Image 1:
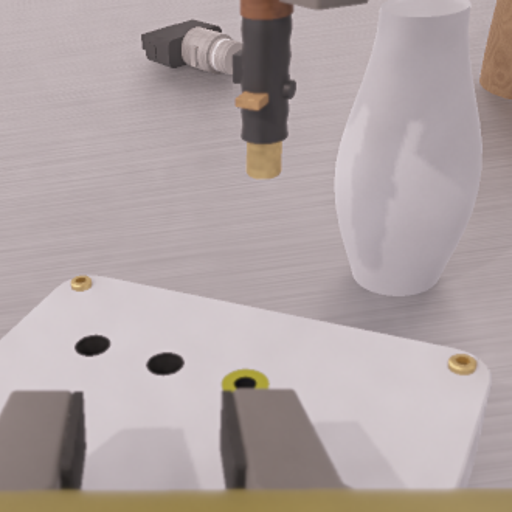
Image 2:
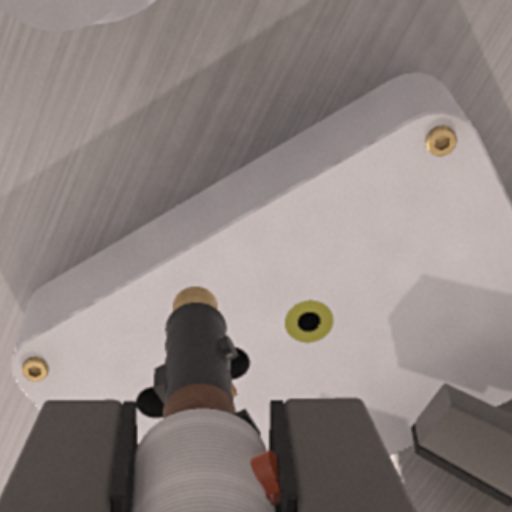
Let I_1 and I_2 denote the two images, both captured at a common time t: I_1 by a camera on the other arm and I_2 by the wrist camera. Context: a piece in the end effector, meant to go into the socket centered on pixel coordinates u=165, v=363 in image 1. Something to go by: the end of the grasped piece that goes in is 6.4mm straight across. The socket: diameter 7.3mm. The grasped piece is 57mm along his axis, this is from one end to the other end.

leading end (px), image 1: (263, 172)
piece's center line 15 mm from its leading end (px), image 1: (265, 90)
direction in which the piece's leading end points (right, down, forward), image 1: [0.08, 0.78, 0.63]
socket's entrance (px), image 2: (230, 363)
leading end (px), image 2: (195, 305)
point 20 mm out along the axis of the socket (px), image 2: (233, 428)
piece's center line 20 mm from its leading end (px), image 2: (198, 379)
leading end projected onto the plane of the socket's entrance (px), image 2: (194, 223)
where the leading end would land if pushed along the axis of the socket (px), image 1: (264, 299)
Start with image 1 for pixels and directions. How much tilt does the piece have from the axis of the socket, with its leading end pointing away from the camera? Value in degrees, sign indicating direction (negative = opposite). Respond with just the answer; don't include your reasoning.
0.2
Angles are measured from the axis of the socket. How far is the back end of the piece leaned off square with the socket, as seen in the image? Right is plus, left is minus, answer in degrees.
1.5°
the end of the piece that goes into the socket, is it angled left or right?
left
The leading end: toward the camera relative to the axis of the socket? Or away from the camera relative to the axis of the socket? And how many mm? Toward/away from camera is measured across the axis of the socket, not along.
away, 19.9 mm
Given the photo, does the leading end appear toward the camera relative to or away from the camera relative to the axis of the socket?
away
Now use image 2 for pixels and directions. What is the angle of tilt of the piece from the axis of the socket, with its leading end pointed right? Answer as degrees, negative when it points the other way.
-1.0
